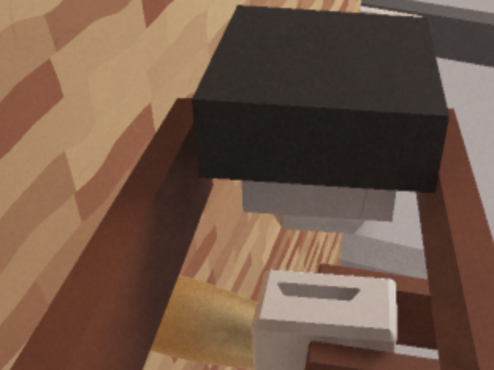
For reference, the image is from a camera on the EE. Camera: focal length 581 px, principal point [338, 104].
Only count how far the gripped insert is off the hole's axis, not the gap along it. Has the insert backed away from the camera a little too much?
No
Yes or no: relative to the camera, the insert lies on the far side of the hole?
No
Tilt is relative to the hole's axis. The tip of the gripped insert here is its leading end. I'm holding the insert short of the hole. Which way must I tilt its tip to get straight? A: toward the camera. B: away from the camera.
A
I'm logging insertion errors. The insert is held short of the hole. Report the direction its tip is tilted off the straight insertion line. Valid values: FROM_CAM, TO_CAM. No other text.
FROM_CAM
